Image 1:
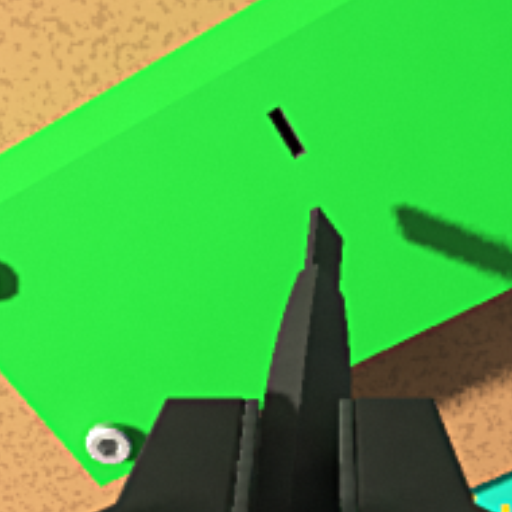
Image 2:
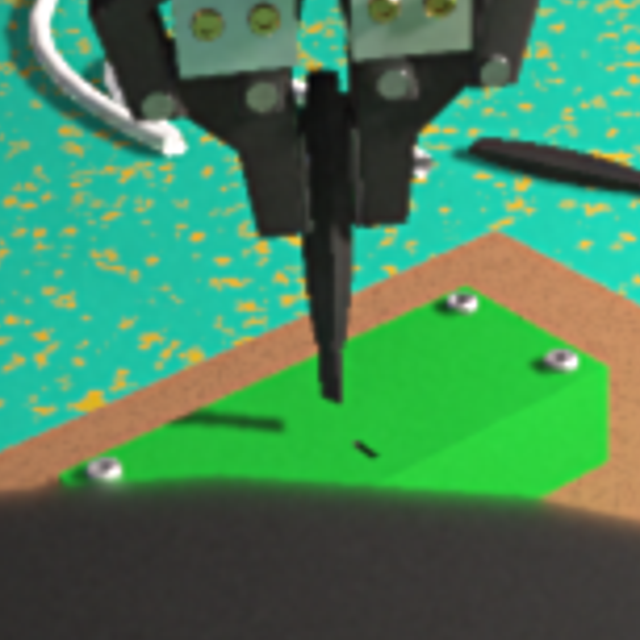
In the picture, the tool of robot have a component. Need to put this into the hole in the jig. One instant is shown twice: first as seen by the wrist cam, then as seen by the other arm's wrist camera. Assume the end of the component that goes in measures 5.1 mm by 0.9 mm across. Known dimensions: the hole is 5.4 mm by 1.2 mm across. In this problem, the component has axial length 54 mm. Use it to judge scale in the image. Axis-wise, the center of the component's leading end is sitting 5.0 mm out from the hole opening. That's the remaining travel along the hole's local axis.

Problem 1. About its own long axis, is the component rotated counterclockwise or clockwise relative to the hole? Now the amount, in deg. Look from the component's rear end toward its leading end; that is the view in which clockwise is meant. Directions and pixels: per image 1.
2 degrees counterclockwise

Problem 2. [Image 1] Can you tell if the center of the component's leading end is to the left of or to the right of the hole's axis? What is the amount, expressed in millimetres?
3.8 mm right

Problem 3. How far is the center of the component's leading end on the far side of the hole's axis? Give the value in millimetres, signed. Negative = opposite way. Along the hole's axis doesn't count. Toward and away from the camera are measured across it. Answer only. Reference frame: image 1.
+8.1

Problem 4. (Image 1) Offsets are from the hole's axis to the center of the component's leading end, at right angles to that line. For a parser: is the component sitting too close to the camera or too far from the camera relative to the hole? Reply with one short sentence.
It is too far from the camera.

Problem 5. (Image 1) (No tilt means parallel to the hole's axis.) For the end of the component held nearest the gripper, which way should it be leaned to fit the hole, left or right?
right

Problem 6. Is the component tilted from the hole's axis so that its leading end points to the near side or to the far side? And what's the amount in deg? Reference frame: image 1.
14 degrees to the near side

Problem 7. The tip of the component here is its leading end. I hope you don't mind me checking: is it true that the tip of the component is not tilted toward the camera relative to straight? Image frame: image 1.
No

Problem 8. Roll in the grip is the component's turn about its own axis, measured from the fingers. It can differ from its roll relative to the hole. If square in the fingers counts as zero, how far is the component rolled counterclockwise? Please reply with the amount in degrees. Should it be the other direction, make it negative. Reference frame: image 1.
+31

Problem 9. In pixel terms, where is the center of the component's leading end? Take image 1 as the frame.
(327, 223)

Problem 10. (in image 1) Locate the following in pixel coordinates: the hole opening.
(287, 132)

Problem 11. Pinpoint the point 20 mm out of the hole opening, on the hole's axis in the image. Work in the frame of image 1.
(287, 214)

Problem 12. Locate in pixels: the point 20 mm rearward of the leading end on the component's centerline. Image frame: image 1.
(314, 361)

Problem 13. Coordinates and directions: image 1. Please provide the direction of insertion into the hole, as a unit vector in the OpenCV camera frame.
[-0.03, -0.59, 0.80]

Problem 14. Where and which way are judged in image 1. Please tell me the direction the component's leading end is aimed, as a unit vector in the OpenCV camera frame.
[0.06, -0.78, 0.63]

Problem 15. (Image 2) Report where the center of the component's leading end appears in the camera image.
(331, 400)

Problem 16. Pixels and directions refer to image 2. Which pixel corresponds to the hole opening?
(365, 449)

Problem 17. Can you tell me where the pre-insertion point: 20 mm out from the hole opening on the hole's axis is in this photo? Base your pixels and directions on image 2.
(354, 344)

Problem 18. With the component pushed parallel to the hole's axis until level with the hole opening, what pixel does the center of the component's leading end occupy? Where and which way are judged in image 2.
(333, 425)

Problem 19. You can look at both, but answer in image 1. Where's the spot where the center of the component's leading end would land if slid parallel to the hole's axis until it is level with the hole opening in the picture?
(325, 203)
